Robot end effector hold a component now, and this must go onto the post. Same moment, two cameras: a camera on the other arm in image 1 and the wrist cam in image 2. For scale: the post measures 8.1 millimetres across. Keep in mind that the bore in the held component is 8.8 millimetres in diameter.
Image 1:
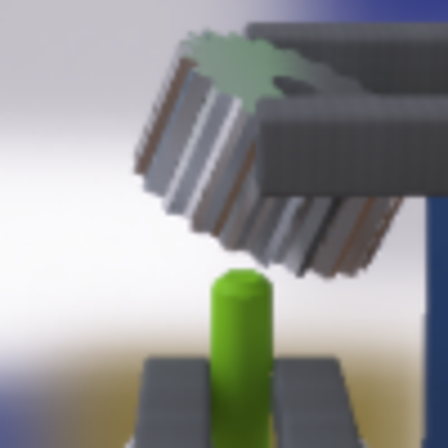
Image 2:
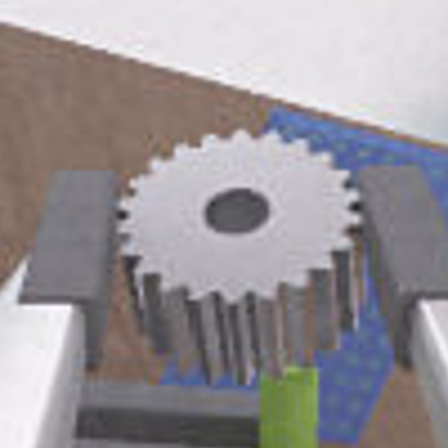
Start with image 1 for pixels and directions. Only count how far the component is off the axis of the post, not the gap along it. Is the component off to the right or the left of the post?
It's off to the right.
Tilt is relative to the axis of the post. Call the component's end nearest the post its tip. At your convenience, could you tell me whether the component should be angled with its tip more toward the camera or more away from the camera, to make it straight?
Toward
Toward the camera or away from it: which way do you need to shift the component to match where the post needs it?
Away
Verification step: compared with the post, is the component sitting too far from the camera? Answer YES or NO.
NO
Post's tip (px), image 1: (242, 275)
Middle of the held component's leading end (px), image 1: (253, 207)
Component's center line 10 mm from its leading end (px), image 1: (286, 135)
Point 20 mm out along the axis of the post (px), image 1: (244, 123)
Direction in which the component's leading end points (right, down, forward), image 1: [-0.38, 0.81, 0.44]
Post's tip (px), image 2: (288, 363)
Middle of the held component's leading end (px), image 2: (247, 294)
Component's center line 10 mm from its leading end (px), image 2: (240, 241)
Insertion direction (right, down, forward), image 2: [0.02, 0.95, 0.31]
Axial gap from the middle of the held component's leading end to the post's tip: 0.011 m
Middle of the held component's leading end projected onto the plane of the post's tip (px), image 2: (247, 367)
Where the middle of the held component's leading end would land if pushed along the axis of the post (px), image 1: (252, 291)
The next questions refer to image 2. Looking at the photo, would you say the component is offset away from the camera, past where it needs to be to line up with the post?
No
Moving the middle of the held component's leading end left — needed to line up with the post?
No
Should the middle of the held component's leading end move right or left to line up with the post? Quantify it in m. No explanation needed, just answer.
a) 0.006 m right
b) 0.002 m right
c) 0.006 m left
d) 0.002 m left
a
